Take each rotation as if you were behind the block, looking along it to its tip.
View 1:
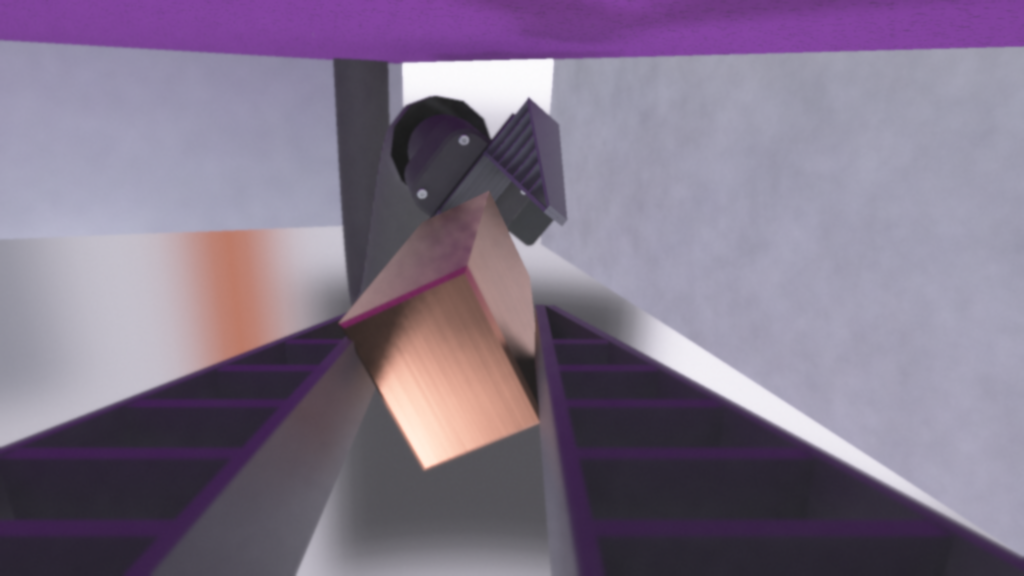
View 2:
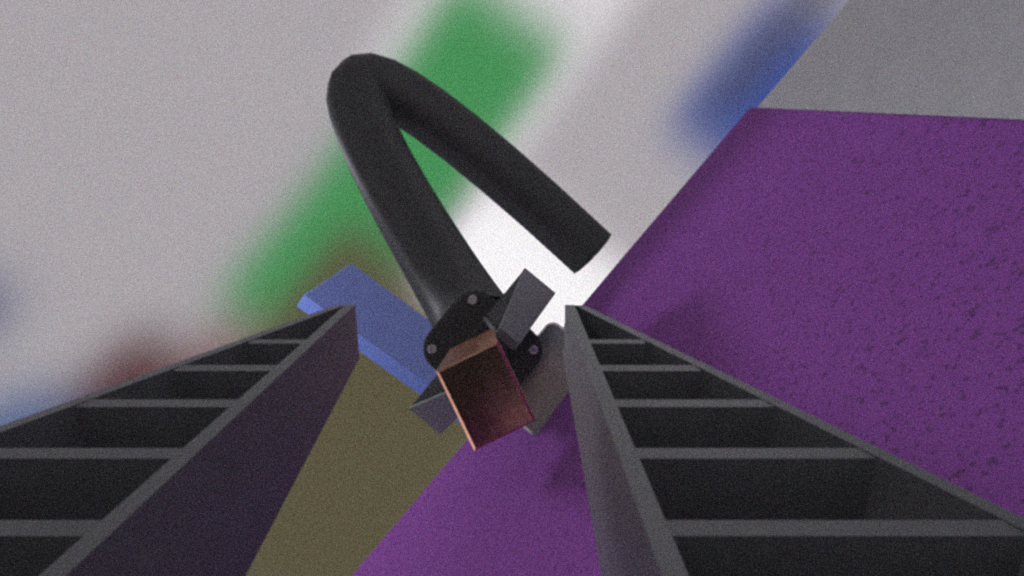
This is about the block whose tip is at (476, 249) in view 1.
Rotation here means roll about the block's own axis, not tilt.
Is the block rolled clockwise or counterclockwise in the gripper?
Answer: Counterclockwise
